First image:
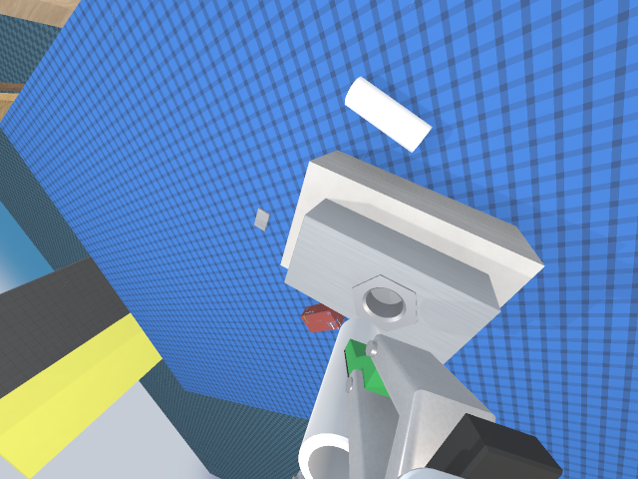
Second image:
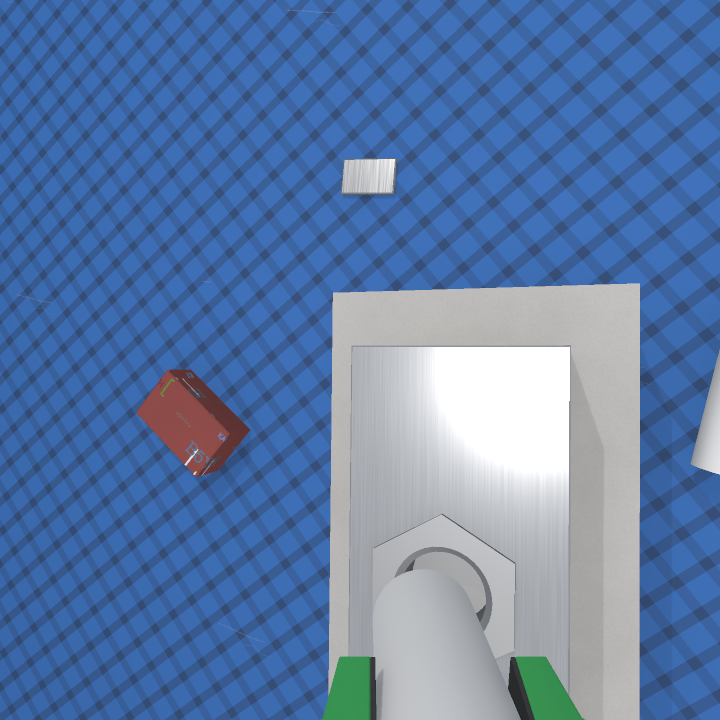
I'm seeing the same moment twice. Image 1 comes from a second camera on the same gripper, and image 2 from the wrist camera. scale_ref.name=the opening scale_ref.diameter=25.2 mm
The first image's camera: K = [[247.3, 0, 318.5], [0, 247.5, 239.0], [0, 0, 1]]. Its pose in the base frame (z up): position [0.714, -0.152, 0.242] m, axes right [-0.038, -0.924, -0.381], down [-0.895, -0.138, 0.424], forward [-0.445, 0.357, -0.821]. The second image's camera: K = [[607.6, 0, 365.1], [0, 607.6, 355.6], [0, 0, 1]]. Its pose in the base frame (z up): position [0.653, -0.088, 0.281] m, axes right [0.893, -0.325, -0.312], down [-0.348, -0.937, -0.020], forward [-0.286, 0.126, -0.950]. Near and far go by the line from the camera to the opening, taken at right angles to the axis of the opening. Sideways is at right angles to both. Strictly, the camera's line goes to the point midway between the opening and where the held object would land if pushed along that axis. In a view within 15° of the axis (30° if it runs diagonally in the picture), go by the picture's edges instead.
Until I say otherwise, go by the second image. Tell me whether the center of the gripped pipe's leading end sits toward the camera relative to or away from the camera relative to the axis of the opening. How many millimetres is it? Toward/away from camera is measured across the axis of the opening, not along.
Toward, 9.5 mm

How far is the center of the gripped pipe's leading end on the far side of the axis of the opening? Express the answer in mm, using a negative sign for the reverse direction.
-9.5
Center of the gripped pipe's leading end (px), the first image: [359, 337]
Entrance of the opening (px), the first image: [383, 305]
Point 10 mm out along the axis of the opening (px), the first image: [380, 315]
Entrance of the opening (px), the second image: [441, 597]
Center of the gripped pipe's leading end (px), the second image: [423, 619]
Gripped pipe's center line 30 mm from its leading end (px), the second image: [439, 693]
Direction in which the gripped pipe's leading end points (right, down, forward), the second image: [0.00, -0.01, 1.00]
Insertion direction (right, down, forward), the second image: [0.31, 0.02, 0.95]
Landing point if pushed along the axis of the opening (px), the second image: [452, 568]
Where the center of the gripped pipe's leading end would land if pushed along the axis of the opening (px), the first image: [373, 295]
